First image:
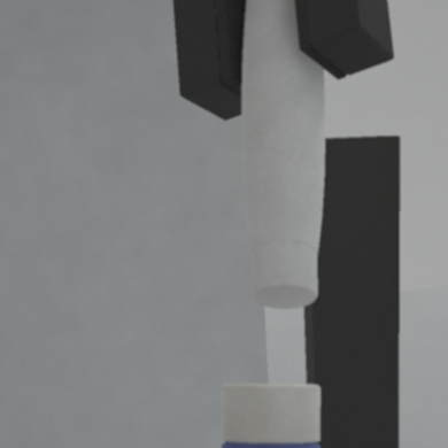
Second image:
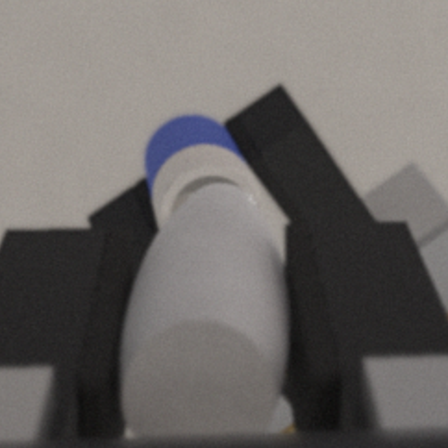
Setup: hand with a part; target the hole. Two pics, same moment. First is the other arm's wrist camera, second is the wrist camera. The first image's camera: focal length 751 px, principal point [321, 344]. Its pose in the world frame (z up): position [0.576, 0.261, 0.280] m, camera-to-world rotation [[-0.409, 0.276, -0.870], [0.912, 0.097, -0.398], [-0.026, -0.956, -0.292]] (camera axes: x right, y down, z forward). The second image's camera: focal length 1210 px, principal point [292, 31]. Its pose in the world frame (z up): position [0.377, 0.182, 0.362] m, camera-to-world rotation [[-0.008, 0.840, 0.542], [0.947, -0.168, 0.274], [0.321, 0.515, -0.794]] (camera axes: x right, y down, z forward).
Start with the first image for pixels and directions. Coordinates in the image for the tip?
[284, 297]
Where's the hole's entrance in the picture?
[271, 384]
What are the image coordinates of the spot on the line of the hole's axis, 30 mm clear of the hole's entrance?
[275, 181]
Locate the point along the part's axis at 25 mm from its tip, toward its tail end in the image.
[283, 154]
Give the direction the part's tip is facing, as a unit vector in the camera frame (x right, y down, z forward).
[0.02, 0.95, -0.32]
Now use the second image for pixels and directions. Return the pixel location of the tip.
[220, 223]
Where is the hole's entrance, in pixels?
[210, 213]
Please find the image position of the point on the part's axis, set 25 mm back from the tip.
[215, 264]
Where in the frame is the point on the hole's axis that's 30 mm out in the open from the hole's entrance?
[245, 310]
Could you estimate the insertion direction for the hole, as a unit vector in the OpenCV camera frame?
[-0.19, -0.21, 0.96]
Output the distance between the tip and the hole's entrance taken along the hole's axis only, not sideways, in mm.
13.2
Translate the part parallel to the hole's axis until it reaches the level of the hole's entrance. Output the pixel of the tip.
[207, 186]
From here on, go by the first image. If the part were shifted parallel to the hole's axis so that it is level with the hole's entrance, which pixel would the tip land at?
[283, 384]
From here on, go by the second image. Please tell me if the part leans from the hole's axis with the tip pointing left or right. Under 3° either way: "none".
right
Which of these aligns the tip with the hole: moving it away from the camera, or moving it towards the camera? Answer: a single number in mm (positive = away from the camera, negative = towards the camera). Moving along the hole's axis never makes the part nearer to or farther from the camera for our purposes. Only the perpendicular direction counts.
+3.7
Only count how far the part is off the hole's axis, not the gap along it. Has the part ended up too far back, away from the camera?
No
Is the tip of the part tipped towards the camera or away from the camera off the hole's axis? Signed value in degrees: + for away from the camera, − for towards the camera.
+14.2
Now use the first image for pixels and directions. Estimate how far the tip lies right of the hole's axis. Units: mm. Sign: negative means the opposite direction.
+1.7
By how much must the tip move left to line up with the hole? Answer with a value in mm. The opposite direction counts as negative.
+1.7
